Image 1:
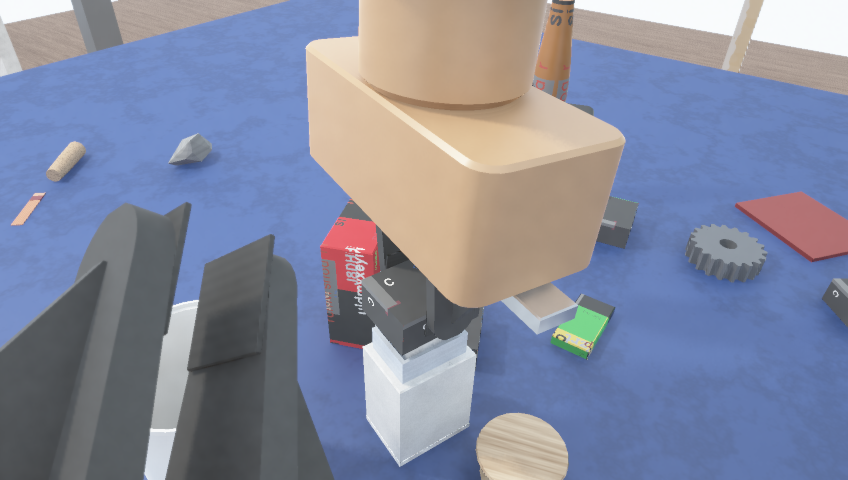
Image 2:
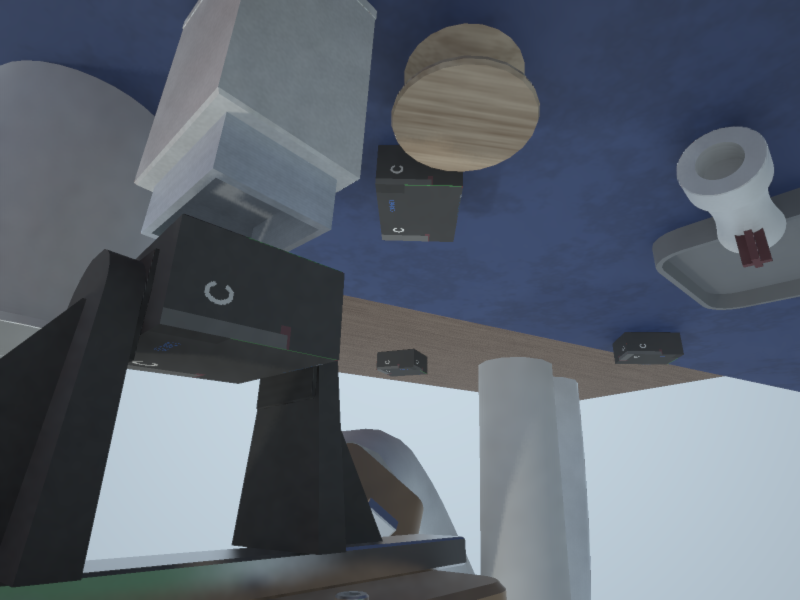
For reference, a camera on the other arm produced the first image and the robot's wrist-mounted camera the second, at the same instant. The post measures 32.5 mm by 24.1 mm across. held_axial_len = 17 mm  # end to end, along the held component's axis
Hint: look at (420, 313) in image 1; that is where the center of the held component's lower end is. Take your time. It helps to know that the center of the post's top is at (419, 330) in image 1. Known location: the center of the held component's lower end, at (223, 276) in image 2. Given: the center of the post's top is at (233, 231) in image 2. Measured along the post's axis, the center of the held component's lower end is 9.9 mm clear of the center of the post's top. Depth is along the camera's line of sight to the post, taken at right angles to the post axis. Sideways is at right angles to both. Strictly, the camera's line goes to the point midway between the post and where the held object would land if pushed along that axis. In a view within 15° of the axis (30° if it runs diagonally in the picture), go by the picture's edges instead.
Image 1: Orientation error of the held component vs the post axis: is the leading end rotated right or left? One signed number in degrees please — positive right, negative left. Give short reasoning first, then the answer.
Leading end at (420, 313)
10 mm back along its center line: (421, 295)
If it were straight, that would be at (420, 295)
The difference has a component of 0.7 px right
At about 2.5 px/mm, that's 0.7 / 2.5 = 0.3 mm
Its rear end leans asin(0.3 / 10) = 2° that way, so its leading end points left
=> -2

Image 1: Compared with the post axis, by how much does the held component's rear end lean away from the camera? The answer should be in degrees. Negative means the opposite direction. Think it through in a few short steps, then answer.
If it were straight, the held component would be seen about 47° from end-on
It's seen about 45° from end-on
Its rear end leans 47 - 45 = 2° toward the camera, so its leading end points away from the camera
=> -2

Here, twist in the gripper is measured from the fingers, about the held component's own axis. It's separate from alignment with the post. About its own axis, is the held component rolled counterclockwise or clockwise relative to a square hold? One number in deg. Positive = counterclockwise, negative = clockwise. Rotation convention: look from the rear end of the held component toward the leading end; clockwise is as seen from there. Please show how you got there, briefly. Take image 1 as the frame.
Across its leading end, its midline runs from (381, 332) to (456, 296)
Square in the fingers, that would run from (379, 329) to (458, 298)
So it's rolled about 4° counterclockwise
=> 4

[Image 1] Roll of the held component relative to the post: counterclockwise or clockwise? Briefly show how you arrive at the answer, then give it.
Across its leading end, its midline runs from (381, 332) to (456, 296)
Matched to the post, that would run from (380, 331) to (457, 297)
So it's rolled about 2° counterclockwise
=> counterclockwise
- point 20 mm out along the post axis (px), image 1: (420, 294)
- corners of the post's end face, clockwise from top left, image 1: (372, 328), (435, 300), (467, 332), (402, 364)
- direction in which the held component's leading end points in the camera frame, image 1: [-0.05, 0.79, 0.62]
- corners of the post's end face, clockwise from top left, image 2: (140, 233), (212, 168), (331, 229), (246, 273)
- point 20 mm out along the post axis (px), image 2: (213, 326)
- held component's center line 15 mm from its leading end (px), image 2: (211, 352)
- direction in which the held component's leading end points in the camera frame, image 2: [0.01, -0.94, 0.34]
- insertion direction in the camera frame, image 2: [0.05, -0.93, 0.37]
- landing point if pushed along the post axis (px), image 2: (233, 232)
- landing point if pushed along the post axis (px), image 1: (419, 330)

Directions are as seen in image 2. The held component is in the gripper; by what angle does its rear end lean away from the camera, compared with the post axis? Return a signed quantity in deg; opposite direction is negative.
1
